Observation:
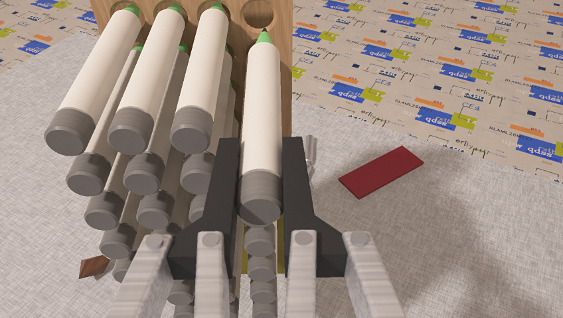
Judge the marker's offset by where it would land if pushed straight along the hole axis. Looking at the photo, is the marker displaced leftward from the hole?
No
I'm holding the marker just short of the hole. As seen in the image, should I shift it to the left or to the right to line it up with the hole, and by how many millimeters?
To the left, 3.5 mm
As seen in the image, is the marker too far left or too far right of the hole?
Too far right
